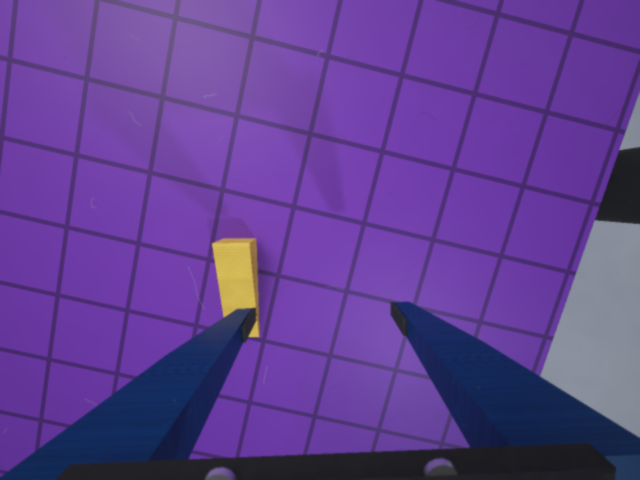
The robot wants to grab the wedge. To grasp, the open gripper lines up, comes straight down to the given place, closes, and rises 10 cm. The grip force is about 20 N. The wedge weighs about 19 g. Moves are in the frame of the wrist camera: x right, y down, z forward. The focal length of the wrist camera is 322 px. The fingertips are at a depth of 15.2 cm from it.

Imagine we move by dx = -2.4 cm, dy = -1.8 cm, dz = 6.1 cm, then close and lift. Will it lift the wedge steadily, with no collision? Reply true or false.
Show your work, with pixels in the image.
Open fingertips: [238, 265] and [334, 261]
Their height above the table: 1.0 cm
Way in: a finger hits the wedge at [234, 263].
Answer: false

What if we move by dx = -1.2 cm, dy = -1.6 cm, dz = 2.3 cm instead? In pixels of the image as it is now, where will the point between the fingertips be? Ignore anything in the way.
[299, 272]

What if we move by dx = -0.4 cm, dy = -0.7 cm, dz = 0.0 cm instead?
[315, 295]

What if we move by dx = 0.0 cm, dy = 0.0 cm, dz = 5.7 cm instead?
[322, 291]

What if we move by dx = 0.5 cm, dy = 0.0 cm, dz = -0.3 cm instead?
[335, 312]

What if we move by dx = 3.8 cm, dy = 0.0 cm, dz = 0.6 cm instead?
[400, 308]

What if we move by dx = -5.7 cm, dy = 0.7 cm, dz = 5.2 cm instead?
[231, 304]

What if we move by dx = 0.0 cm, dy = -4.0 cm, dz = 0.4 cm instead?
[323, 226]

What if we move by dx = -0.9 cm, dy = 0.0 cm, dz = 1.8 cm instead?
[306, 303]
